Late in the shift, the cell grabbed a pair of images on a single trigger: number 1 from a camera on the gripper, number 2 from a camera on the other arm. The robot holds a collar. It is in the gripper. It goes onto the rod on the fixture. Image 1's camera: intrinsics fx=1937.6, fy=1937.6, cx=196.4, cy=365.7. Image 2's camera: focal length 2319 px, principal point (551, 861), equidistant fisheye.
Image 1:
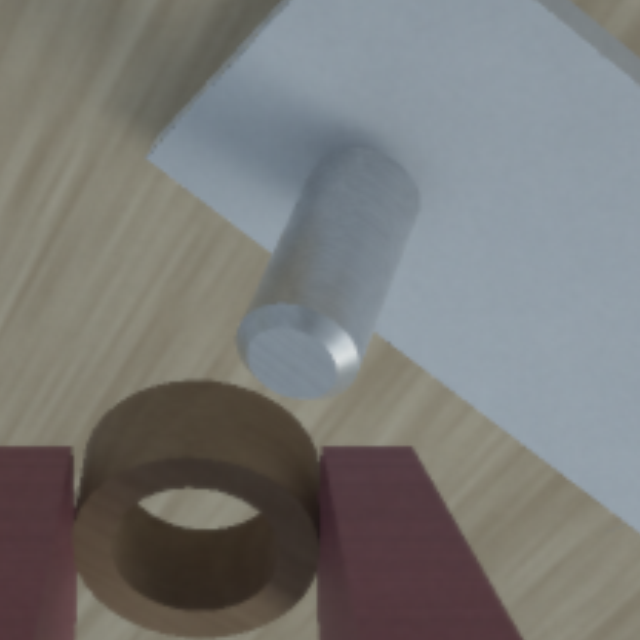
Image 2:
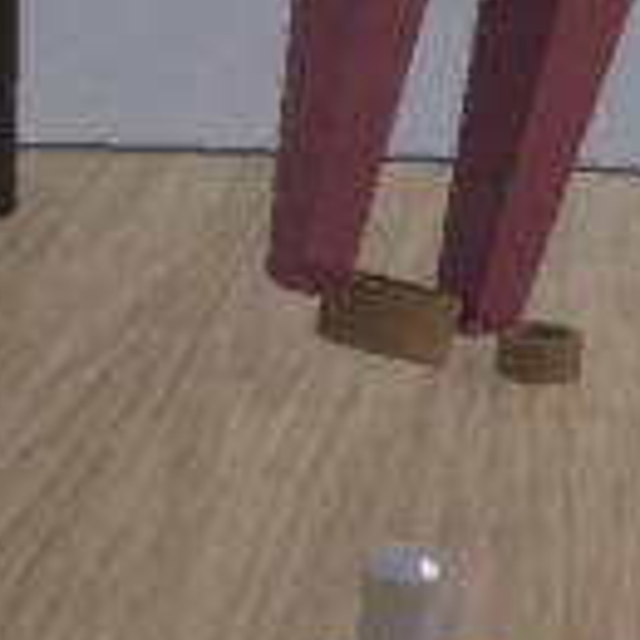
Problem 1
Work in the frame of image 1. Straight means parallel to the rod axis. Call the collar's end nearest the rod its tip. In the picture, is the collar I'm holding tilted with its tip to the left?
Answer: Yes
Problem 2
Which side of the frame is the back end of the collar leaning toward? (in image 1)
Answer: Right
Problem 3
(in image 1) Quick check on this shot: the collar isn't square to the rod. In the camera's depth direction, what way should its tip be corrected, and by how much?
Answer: Toward the camera, 9°
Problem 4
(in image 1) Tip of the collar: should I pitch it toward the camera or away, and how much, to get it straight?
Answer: Toward, 9°
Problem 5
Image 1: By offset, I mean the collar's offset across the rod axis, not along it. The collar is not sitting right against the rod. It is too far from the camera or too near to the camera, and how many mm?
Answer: Too near to the camera, by 11 mm.
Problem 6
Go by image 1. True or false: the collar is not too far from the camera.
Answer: True
